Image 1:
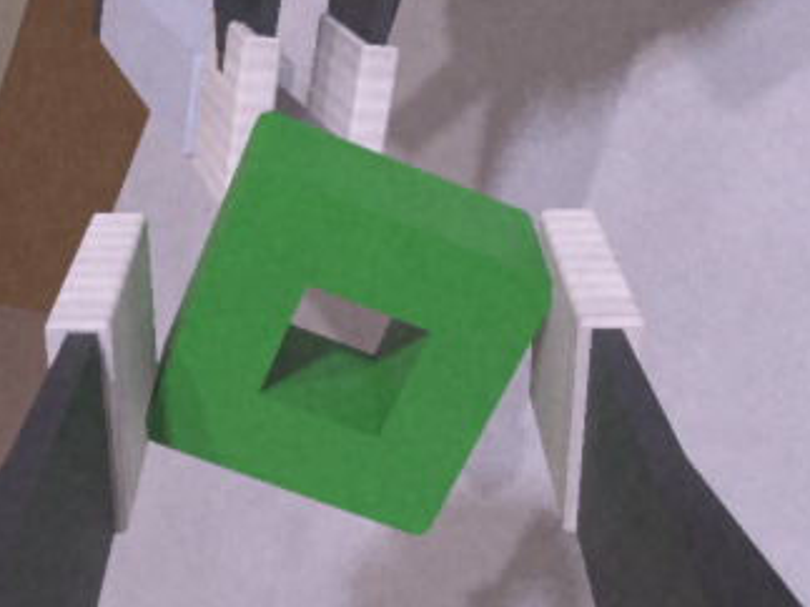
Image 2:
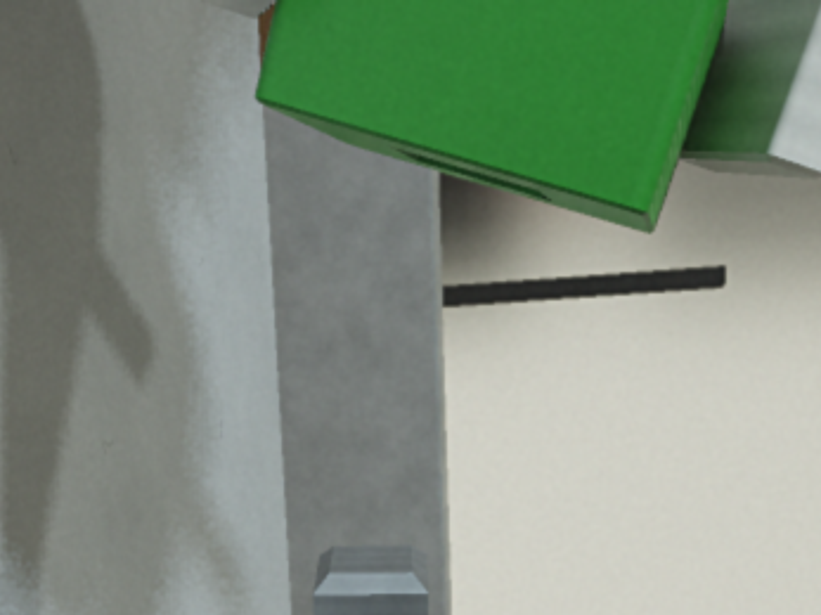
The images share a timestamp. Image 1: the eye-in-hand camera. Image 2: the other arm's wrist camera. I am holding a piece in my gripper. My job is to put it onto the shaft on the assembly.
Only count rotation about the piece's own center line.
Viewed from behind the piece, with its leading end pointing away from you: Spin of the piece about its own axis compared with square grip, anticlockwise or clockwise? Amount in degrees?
23° clockwise

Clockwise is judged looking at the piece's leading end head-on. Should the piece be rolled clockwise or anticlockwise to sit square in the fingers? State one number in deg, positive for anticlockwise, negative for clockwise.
-23

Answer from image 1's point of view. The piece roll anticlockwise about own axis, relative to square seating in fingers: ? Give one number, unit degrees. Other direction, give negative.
-23

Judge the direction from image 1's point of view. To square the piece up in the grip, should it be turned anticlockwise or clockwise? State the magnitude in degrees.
23° anticlockwise
